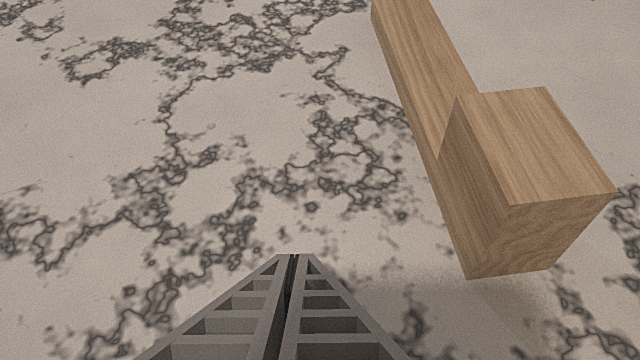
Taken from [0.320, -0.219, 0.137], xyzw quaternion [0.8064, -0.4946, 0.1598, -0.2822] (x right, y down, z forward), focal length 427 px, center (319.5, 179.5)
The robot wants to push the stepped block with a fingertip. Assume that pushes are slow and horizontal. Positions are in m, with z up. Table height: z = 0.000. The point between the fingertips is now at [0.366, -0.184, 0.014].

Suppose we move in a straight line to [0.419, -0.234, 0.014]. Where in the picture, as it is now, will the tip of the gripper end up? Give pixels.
[501, 212]

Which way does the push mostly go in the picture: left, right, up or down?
right

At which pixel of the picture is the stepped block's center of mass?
[462, 124]

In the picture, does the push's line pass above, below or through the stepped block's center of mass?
Below it

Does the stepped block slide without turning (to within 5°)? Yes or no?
No

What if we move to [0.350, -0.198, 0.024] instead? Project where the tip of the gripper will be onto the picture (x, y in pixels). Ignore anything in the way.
[311, 335]

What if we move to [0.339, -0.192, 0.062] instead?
[242, 309]
